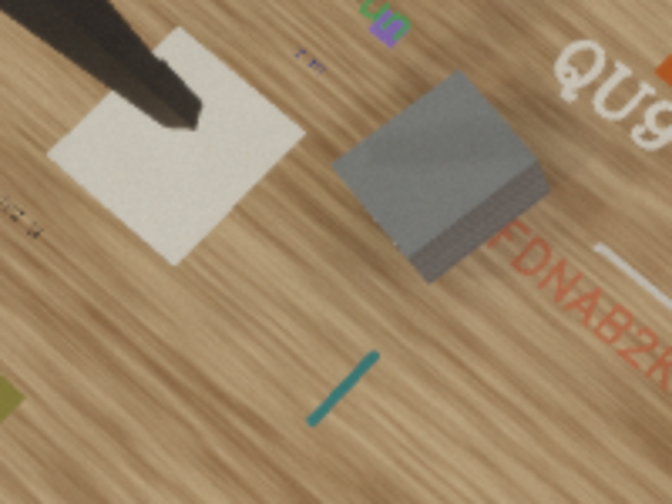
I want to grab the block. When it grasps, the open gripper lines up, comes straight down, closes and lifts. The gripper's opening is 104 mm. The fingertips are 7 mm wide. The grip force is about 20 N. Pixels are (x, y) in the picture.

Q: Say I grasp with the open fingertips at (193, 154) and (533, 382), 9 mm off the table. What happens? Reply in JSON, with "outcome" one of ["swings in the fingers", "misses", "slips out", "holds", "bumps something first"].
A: {"outcome": "misses"}
